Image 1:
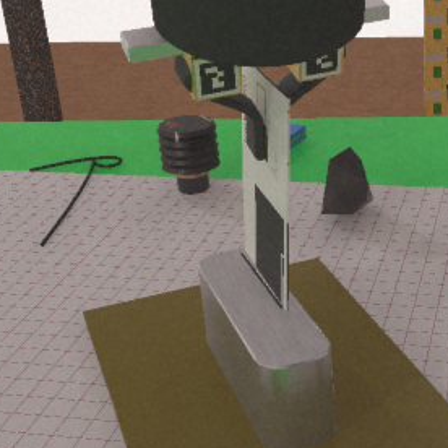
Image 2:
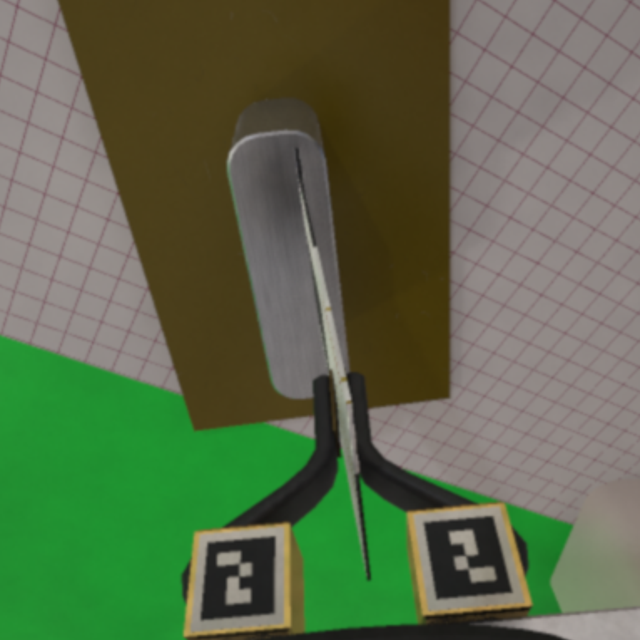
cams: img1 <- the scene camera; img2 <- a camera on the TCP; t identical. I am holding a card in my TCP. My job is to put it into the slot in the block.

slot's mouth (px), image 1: [260, 278]
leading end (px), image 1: [265, 278]
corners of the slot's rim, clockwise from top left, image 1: [240, 253], [243, 253], [283, 306], [280, 307]
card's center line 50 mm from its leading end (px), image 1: [264, 165]
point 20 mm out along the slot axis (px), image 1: [256, 235]
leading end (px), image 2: [311, 258]
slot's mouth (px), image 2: [308, 234]
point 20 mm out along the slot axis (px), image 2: [311, 266]
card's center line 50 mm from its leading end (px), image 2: [333, 370]
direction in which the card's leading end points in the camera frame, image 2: [-0.13, -0.55, 0.83]
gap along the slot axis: 3.5 mm
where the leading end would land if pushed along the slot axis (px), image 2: [310, 253]
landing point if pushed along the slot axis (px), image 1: [265, 285]
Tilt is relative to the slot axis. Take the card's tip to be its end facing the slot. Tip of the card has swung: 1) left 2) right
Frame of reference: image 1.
1
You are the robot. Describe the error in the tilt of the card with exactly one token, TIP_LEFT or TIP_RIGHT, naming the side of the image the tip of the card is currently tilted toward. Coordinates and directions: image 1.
TIP_LEFT
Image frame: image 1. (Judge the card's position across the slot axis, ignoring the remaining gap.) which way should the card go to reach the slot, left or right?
left
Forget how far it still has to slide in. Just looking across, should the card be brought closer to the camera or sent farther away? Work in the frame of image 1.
farther away
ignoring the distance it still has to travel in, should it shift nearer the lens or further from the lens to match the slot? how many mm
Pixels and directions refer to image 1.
further from the lens, 6.5 mm
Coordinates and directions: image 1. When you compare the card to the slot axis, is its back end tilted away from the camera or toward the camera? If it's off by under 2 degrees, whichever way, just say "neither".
toward
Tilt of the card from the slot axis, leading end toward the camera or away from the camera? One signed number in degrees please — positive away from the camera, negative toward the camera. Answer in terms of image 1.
2
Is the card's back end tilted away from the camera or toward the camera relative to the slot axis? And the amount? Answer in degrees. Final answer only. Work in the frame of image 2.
away, 3 degrees
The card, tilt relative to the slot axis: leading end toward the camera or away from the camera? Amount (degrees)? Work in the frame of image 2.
toward, 3 degrees
